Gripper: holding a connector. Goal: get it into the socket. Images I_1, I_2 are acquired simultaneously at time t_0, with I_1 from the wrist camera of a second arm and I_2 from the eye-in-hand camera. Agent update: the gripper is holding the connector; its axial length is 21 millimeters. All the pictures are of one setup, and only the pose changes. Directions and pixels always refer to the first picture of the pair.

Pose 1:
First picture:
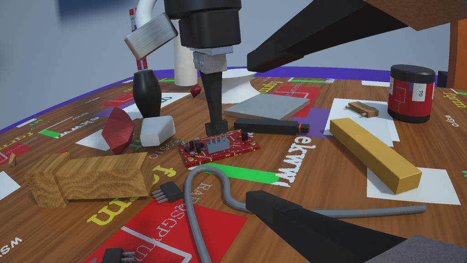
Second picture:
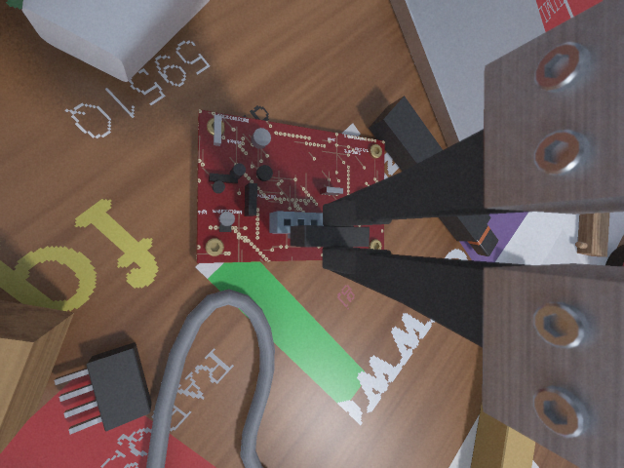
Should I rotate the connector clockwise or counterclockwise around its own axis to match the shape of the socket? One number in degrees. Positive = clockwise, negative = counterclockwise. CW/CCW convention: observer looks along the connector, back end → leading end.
0
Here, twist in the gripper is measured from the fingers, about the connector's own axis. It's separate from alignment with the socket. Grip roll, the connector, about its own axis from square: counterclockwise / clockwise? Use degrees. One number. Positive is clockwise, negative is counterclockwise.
0
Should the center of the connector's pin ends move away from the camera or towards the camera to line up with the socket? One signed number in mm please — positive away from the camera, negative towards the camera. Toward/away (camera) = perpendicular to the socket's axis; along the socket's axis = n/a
4.6
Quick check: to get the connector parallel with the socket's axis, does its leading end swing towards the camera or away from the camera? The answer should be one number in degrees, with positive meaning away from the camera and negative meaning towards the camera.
0
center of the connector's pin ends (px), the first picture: [218, 141]
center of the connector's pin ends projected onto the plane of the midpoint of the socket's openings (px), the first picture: [218, 142]
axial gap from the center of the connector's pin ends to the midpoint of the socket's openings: 1.6 mm

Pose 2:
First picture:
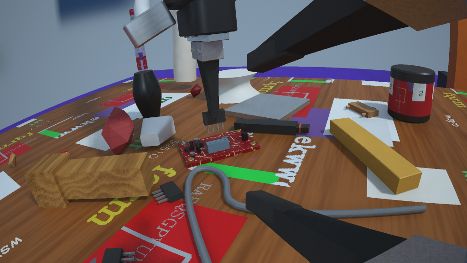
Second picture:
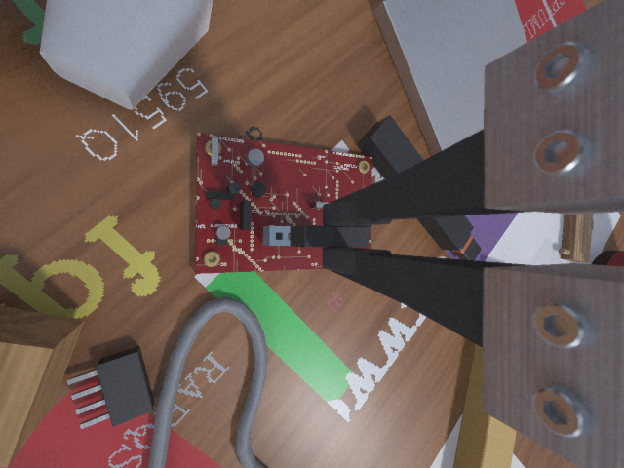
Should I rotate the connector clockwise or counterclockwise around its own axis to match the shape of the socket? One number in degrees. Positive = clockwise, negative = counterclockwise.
0
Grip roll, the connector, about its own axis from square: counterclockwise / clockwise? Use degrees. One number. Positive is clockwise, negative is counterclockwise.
0
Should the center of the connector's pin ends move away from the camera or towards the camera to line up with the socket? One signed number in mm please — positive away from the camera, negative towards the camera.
0.0
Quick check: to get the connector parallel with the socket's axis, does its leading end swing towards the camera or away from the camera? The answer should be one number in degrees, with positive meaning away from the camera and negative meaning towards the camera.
0
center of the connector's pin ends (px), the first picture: [215, 130]
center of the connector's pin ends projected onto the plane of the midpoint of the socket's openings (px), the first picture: [217, 141]
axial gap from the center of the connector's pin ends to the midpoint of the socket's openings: 11.5 mm

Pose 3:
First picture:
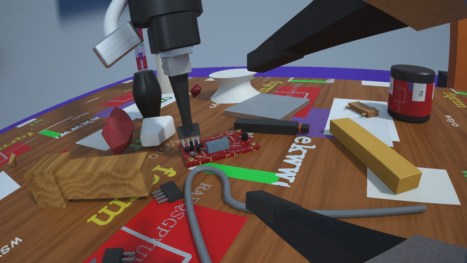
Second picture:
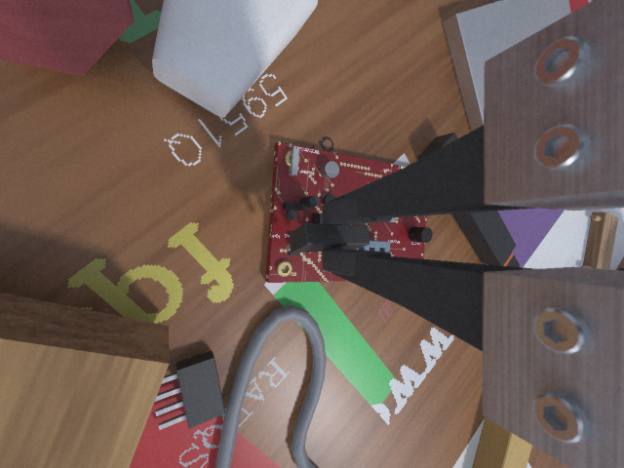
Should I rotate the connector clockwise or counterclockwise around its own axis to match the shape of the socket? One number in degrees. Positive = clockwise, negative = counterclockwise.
2
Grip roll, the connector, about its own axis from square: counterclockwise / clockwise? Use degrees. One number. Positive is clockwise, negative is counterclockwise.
0
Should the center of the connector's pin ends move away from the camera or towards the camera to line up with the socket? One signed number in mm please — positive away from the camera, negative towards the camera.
4.9
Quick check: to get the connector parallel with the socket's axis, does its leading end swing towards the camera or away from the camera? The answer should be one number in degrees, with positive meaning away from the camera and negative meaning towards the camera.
17
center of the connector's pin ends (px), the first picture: [191, 145]
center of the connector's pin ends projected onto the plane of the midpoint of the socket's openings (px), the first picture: [191, 147]
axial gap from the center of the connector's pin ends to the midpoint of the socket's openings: 2.0 mm

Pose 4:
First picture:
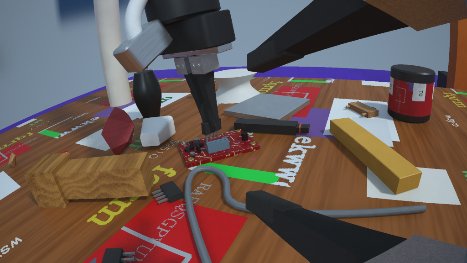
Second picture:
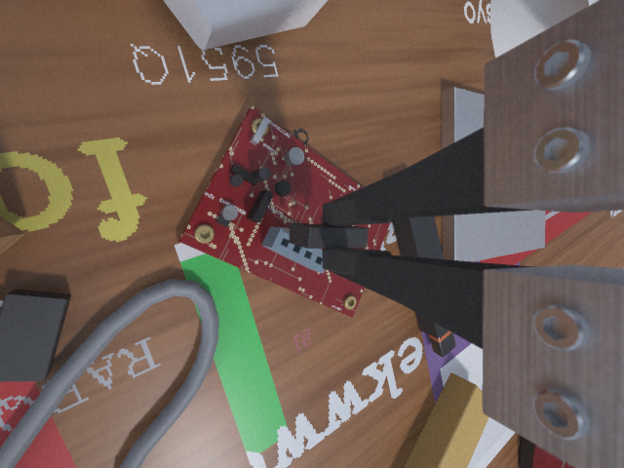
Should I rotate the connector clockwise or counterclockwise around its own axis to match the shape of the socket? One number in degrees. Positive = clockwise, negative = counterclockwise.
25
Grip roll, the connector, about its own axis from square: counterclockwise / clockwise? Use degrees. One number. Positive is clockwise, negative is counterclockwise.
0
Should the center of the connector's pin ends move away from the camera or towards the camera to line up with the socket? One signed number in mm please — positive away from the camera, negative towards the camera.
-5.8
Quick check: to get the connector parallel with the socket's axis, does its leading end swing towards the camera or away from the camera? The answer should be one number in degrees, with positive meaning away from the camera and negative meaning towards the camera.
-2
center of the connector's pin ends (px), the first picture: [212, 139]
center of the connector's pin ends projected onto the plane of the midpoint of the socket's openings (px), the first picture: [212, 139]
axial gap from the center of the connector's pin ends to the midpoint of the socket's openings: 0.4 mm

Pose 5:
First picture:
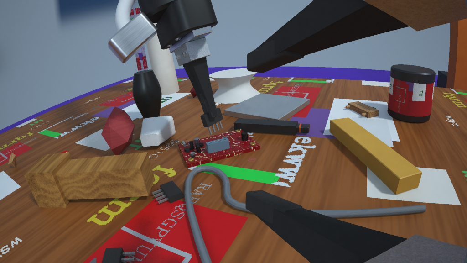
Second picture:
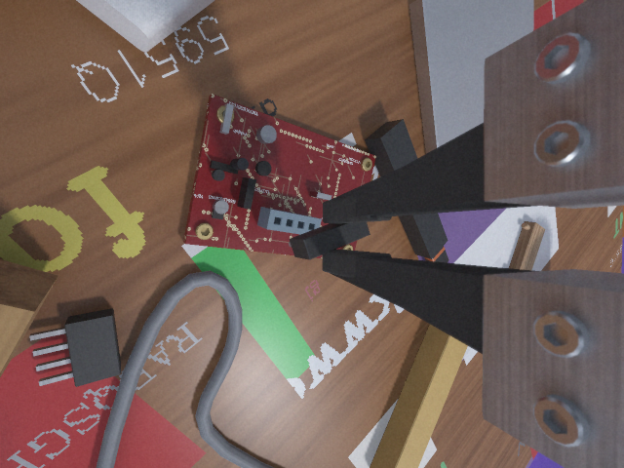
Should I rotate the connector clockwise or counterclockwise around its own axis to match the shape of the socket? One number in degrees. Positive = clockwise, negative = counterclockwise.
28
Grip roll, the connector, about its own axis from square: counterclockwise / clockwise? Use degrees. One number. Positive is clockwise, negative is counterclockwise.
-20
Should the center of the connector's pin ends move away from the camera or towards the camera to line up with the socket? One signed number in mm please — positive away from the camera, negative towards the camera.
2.6
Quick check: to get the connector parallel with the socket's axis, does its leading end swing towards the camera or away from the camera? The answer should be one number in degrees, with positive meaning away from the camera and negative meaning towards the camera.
7
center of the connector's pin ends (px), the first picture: [216, 131]
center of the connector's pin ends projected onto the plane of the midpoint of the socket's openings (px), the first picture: [218, 142]
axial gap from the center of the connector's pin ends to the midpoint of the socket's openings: 12.1 mm

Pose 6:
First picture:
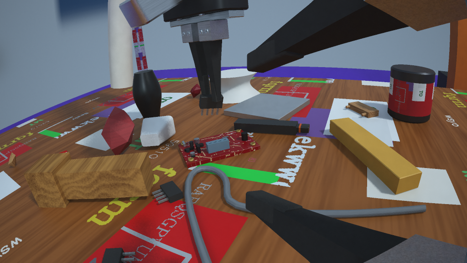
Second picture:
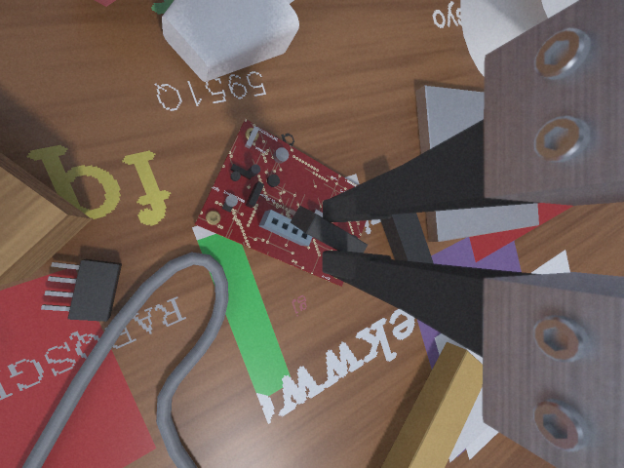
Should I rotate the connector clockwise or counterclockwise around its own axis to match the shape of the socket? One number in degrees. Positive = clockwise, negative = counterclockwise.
-2
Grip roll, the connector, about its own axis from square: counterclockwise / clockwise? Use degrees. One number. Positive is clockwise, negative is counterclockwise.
25
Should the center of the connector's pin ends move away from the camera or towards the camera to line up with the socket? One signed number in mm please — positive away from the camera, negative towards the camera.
0.9
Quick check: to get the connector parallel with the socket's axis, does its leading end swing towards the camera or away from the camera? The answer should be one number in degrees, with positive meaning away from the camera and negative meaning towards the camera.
-12
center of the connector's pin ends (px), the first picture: [209, 114]
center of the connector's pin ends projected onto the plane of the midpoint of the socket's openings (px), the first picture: [213, 142]
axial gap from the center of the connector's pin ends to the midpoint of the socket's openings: 29.2 mm
